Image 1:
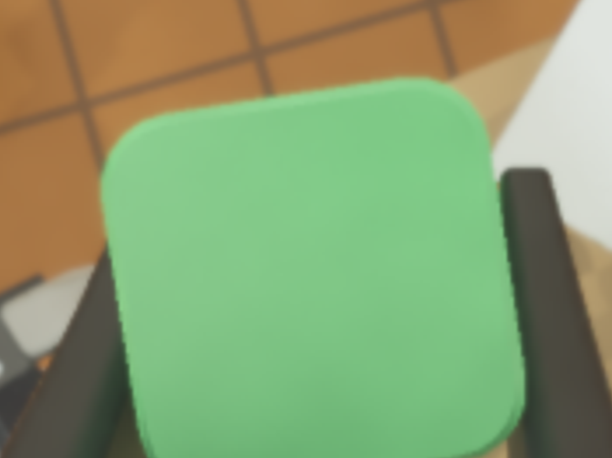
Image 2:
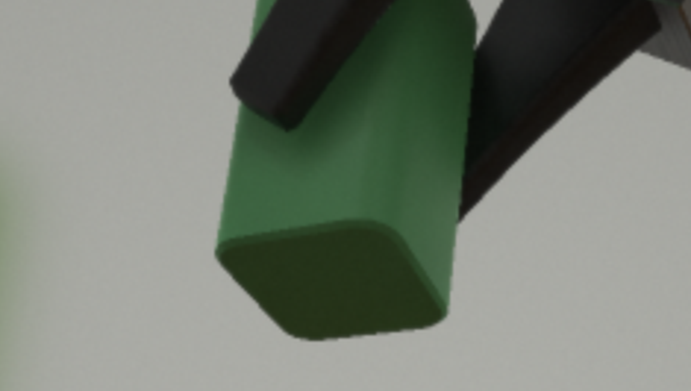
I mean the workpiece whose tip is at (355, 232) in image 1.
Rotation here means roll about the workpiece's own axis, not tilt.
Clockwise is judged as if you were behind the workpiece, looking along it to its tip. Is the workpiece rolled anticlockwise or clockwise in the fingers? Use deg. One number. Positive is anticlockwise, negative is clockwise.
9
